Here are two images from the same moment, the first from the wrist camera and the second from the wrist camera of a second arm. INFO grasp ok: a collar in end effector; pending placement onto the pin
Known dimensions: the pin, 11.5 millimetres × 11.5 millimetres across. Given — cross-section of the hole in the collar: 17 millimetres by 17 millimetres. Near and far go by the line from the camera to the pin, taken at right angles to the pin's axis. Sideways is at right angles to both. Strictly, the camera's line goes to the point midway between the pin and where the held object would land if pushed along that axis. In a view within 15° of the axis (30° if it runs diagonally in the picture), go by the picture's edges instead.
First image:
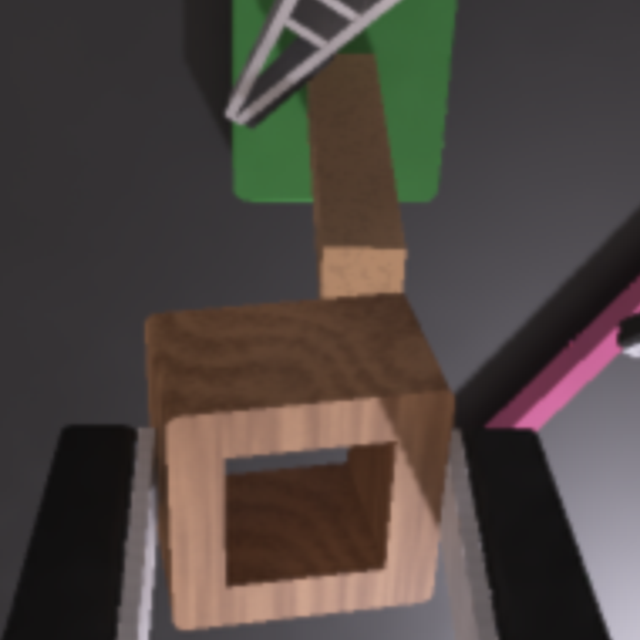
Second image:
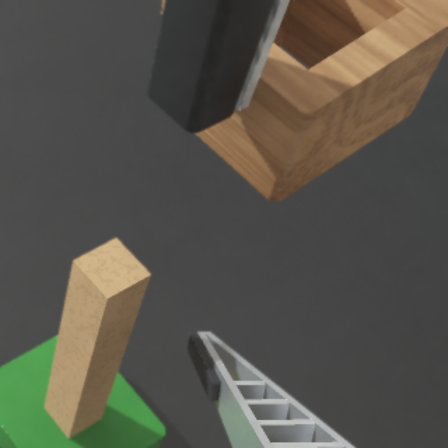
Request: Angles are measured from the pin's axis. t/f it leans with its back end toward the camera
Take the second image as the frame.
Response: true

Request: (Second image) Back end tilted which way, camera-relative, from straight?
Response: Toward the camera.

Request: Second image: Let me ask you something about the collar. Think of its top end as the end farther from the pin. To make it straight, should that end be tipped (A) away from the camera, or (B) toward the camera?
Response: A

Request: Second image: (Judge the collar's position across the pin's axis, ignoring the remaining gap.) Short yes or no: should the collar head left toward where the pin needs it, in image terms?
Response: Yes

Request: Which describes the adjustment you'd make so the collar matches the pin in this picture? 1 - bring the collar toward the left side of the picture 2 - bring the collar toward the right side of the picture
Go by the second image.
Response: 1

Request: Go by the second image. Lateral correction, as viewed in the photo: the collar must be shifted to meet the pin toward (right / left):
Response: Left

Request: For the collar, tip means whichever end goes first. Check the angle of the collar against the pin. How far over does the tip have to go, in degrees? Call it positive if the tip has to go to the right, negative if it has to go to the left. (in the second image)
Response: -5°

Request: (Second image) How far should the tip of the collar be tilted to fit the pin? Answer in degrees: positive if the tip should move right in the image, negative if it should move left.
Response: -5°
